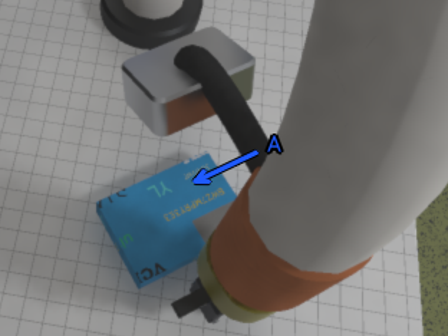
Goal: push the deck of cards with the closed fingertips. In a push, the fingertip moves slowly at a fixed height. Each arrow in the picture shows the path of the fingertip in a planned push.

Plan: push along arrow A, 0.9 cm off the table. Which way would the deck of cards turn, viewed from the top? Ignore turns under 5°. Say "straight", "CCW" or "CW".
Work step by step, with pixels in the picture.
The push goes from (256, 152) to (195, 181).
In the picture, it goes mostly left.
The center of mass is at (173, 217).
The push's line passes above the center of mass.
Pushing left, above the center of mass, turns it counterclockwise.
Answer: CCW
